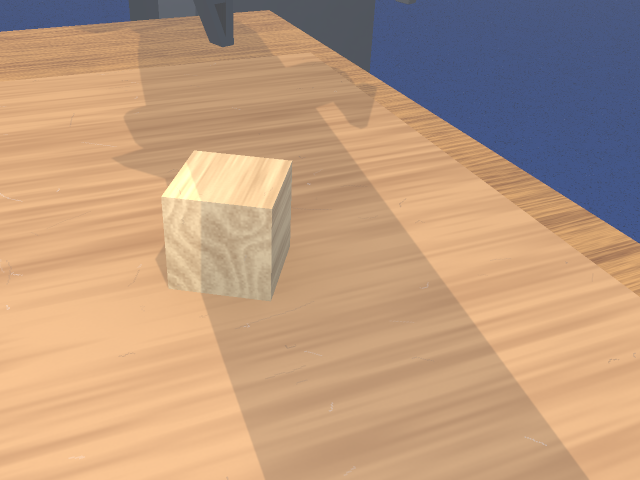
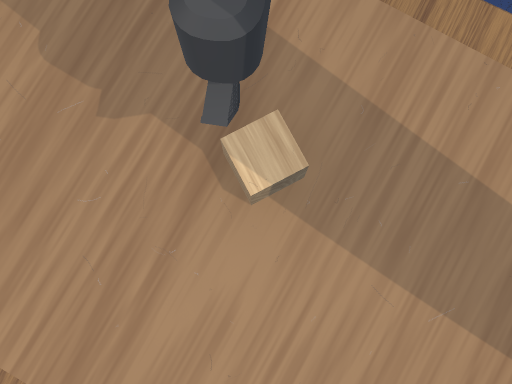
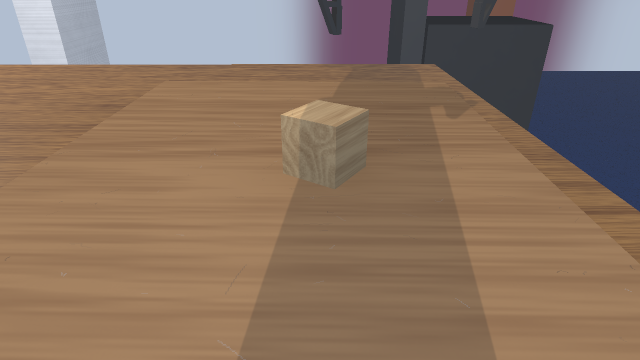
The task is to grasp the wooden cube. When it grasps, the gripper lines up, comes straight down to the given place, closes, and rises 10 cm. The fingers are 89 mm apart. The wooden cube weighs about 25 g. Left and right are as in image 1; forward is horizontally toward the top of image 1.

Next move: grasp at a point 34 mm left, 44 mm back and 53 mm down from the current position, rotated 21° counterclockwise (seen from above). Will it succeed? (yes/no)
yes
